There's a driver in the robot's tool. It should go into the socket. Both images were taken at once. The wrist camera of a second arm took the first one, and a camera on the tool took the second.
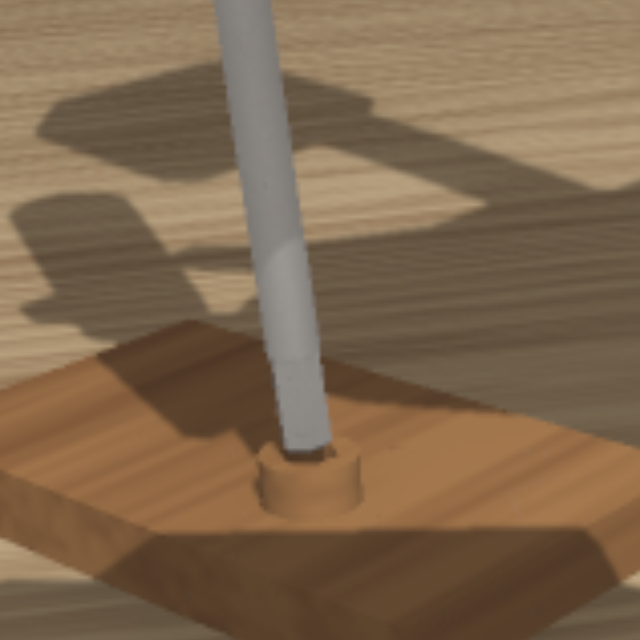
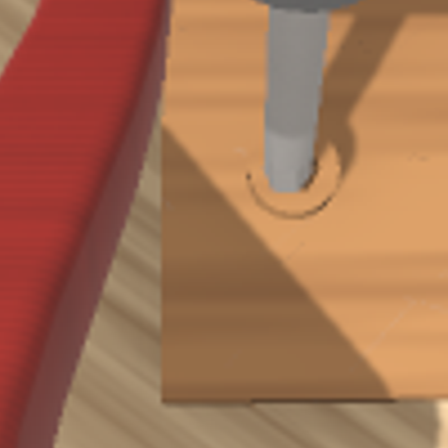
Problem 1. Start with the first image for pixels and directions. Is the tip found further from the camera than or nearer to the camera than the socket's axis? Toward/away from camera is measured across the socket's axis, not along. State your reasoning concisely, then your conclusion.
Tip at [307, 443], socket at [308, 453]
Gap along the axis ≈ 1.6 mm
Pushed straight in, it lands at [308, 458]
Its miss has a component of 5.3 px nearer to the camera
Scale that way ≈ 3.84 px/mm
Offset = 5.3 / 3.84 = 1.4 mm
Final answer: nearer
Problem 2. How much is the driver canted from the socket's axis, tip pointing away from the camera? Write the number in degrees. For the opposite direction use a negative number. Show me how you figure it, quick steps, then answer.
Tip at [307, 443]
30 mm back along its center line: [264, 157]
If it were straight, that would be at [291, 158]
The difference has a component of 3.8 px further from the camera
At about 2.68 px/mm, that's 3.8 / 2.68 = 1.4 mm
Its tail end leans asin(1.4 / 30) = 3° that way, so its tip points nearer to the camera
Final answer: -3
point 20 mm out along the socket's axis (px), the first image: [297, 267]
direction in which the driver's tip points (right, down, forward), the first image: [0.12, 0.94, 0.32]
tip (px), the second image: [286, 173]
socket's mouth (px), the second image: [294, 168]
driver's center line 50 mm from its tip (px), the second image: [299, 12]
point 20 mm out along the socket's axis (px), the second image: [305, 130]
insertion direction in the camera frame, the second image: [0.00, 0.37, 0.93]
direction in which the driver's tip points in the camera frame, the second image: [0.03, 0.45, 0.89]
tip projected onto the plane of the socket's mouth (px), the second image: [285, 176]
